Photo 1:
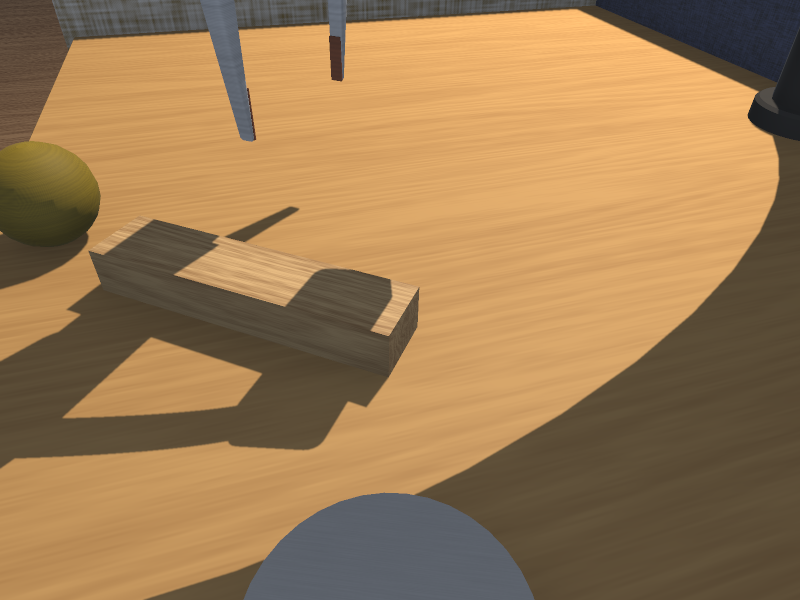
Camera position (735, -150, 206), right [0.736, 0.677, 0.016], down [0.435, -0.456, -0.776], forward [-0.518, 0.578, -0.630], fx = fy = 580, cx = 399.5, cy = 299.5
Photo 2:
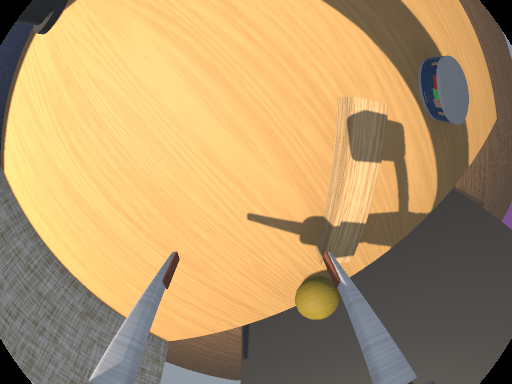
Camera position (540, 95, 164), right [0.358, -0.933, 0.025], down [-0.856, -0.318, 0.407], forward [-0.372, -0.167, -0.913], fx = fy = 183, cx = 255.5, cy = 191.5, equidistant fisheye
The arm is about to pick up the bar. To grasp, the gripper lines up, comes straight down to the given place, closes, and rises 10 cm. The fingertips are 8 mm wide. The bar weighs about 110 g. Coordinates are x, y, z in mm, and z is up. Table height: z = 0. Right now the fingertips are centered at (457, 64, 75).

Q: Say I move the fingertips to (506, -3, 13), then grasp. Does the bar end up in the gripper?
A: Yes
